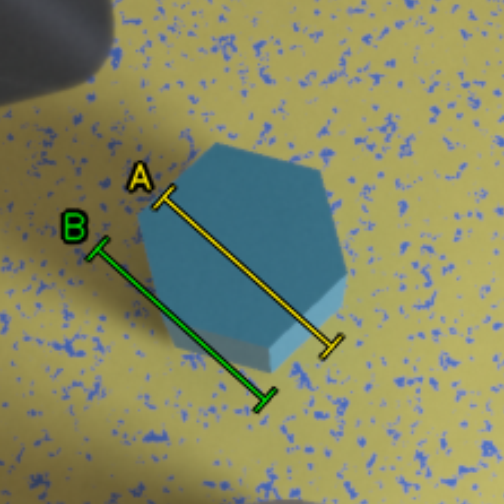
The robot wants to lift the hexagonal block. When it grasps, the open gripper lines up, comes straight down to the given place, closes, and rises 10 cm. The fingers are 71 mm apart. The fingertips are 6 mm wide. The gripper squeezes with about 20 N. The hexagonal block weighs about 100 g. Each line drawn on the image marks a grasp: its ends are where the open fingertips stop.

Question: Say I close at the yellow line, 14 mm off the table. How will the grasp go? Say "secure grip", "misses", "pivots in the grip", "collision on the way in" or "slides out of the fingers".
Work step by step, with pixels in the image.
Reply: Open fingertips: (163, 197) and (331, 346)
Way in: clear.
The fingers overlap it by 29 mm from their tips.
Width at the pads: 55 mm
Once gripped, the pads press on it head-on.
Weight: about 100 g
Center of mass: (244, 262), 1 mm horizontally from the middle of where it's gripped
The pads can hold that.
Answer: secure grip
